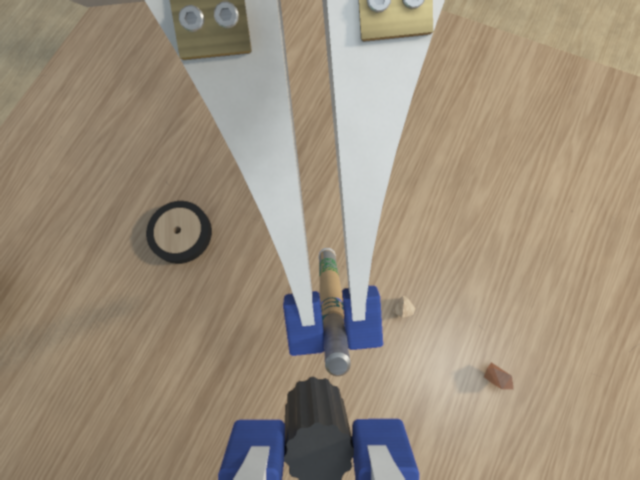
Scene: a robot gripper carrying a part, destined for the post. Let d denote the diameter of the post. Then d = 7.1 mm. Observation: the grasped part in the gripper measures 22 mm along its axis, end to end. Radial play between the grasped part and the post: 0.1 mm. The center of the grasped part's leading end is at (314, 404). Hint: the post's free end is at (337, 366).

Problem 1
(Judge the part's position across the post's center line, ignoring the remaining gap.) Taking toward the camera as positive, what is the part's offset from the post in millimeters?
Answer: -5.8 mm

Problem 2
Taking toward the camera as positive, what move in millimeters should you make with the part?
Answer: 5.8 mm

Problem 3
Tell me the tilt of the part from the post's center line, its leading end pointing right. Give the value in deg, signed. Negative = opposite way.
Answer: -3.3

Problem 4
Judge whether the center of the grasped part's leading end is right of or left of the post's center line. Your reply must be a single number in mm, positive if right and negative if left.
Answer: -6.6
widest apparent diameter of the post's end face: 19 px
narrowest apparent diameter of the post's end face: 18 px
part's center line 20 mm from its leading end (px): (319, 450)
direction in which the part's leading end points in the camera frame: [-0.06, -0.15, 0.99]
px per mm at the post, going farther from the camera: 3.5
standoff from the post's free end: 9.0 mm
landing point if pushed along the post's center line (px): (314, 386)
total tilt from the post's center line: 3.5°
